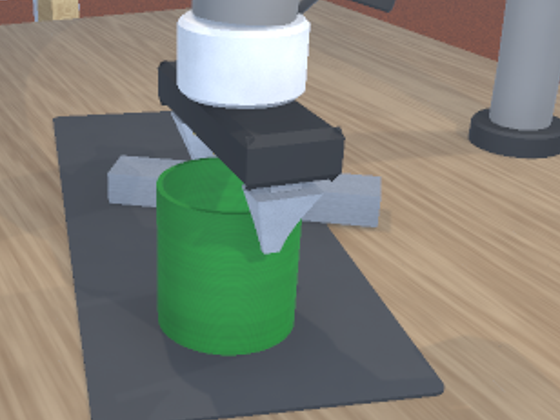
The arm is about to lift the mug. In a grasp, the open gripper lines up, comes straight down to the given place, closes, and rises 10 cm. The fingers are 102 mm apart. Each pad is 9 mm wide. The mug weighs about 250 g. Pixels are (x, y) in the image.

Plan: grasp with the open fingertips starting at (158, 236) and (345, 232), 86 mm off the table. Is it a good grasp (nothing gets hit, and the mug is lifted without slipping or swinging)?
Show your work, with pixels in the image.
Way in: clear.
Between the pads: nothing. They close 6 mm to the side of it.
Answer: No.
